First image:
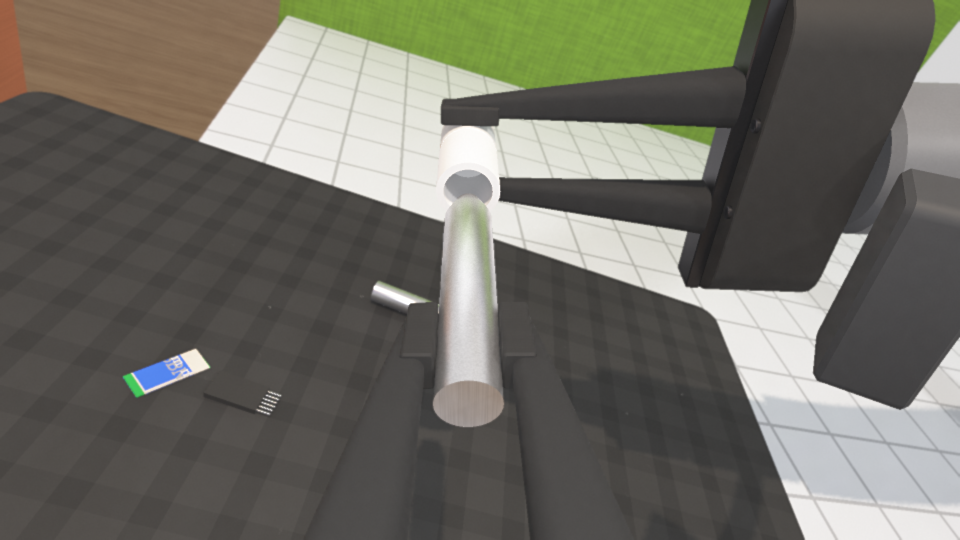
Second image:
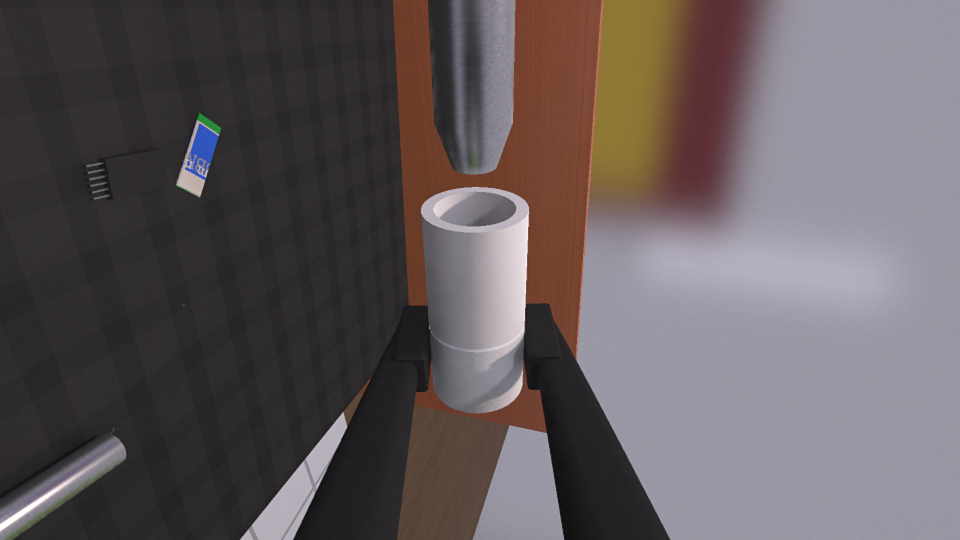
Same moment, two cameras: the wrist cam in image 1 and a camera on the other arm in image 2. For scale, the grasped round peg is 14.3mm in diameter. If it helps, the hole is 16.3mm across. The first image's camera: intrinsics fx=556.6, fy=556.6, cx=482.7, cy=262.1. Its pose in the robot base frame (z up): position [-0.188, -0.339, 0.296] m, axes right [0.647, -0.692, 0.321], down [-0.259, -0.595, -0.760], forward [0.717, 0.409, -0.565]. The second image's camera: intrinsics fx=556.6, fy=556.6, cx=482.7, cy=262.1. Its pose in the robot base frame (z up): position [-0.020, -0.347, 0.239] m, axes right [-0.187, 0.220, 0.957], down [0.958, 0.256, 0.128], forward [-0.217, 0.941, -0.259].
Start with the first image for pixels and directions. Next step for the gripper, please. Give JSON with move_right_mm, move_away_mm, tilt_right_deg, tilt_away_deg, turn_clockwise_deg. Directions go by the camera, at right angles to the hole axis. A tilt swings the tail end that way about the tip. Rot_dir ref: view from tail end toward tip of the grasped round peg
{"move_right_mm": 0.0, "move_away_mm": 0.0, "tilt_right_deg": 0, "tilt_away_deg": 0, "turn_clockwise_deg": 0}
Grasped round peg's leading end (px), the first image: x=468, y=205
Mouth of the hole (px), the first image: x=468, y=191
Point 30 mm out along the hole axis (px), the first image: x=468, y=243
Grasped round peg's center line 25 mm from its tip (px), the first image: x=468, y=250
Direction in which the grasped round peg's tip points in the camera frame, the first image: [-0.02, -0.59, 0.81]
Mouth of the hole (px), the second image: x=474, y=208
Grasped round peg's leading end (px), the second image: x=474, y=166
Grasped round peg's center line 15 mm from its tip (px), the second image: x=472, y=84
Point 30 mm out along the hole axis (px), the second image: x=472, y=46
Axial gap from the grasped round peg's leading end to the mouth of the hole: 8.7 mm
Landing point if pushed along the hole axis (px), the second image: x=474, y=208
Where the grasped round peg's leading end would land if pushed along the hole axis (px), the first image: x=468, y=191

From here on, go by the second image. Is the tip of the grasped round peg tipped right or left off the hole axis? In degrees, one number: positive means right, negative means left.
0.0
